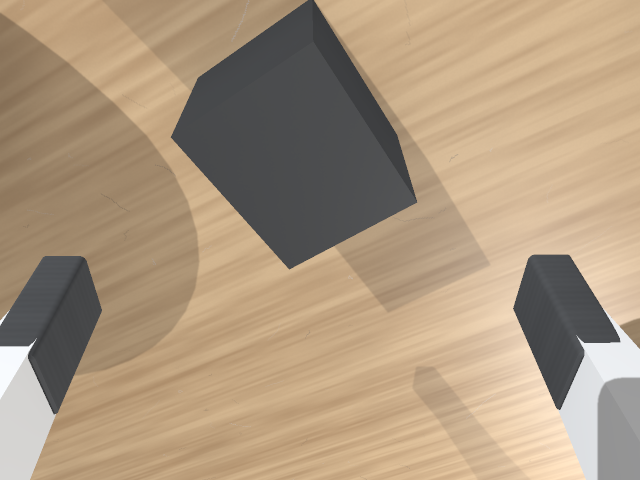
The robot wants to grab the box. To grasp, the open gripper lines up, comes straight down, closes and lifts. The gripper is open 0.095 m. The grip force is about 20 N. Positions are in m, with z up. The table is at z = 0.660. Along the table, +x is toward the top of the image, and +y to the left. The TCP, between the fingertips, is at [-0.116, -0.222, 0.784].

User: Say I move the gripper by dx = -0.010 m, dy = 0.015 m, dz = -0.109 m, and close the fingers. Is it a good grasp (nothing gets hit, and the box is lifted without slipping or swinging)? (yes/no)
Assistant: no
